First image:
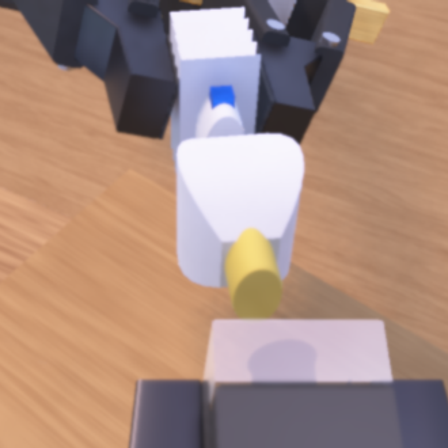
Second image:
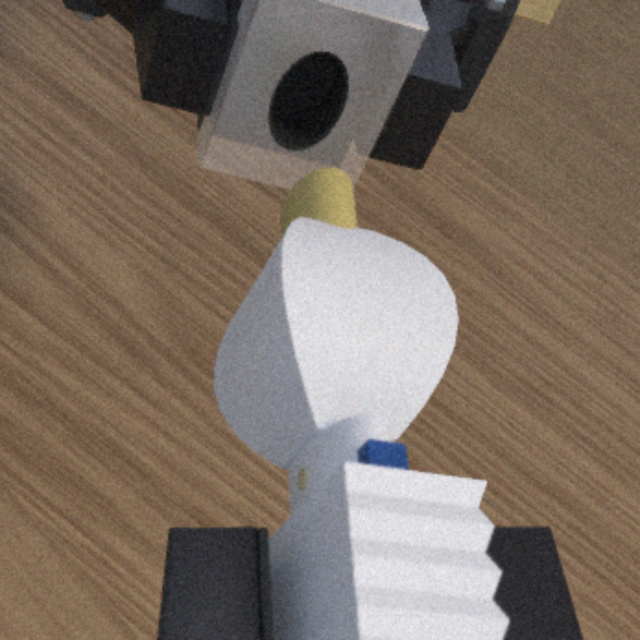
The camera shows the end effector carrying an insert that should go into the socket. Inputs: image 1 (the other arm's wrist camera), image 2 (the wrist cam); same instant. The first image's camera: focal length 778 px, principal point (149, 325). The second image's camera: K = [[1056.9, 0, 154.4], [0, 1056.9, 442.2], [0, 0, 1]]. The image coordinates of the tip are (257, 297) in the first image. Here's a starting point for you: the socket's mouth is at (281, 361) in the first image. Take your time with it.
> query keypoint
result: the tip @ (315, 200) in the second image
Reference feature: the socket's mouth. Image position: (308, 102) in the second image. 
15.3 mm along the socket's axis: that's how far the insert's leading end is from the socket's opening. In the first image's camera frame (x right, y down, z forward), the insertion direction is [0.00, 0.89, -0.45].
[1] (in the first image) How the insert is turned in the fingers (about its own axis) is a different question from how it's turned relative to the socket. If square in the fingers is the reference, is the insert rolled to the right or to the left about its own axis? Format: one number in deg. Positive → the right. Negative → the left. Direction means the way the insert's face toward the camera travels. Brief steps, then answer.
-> Across its tip, its midline runs from (233, 299) to (281, 295)
Square in the fingers, that would run from (234, 294) to (280, 300)
So it's rolled about 17° to the left
So: -17
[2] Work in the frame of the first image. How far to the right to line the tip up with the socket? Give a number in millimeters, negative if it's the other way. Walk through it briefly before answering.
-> Tip at (257, 297), socket at (281, 361)
Gap along the axis ≈ 15.3 mm
Pushed straight in, it lands at (263, 376)
Its miss has a component of 19.6 px to the left
Scale that way ≈ 6.15 px/mm
Offset = 19.6 / 6.15 = 3.2 mm
So: 3.2
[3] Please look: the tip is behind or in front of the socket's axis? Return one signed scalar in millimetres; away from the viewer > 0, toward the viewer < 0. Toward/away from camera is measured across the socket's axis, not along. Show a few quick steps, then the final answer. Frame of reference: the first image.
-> The first image: tip at (257, 297), socket at (281, 361)
The second image: tip at (315, 200), socket at (308, 102)
Let g be the gap along the axis, d the offset away from the first image's camera, and s the offset to the right in the first image
s ≈ -3.2 mm
In the first image it looks 11.6 mm out along the axis: 0.91 g - 0.41 d - 0.01 s = 11.6
In the second image it looks 13.2 mm out along the axis: 0.49 g + 0.67 d - 0.55 s = 13.2
Solving: g = 15.3 mm, d = 5.9 mm
So: 5.9
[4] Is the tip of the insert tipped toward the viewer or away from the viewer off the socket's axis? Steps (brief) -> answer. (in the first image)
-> Tip at (257, 297)
50 mm back along its center line: (218, 134)
If it were straight, that would be at (242, 85)
The difference has a component of 39.6 px away from the viewer
At about 3.26 px/mm, that's 39.6 / 3.26 = 12.1 mm
Its rear end leans asin(12.1 / 50) = 14° that way, so its tip points toward the viewer
So: toward
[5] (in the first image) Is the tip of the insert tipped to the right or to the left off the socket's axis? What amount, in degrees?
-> right, 7 degrees
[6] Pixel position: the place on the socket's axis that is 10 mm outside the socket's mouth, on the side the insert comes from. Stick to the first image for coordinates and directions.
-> (277, 306)
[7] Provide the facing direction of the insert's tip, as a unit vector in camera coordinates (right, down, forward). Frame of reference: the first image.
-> [0.08, 0.74, -0.67]
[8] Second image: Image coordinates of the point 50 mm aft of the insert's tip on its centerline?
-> (343, 526)
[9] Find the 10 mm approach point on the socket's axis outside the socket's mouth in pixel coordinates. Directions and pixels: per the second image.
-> (314, 138)
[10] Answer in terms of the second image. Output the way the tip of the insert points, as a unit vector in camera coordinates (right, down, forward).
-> [0.00, -0.89, 0.46]
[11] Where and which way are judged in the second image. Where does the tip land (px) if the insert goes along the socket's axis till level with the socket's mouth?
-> (306, 142)
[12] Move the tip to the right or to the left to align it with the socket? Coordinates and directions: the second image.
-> right
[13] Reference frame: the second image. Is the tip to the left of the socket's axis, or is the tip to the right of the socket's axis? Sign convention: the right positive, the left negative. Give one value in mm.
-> -1.2
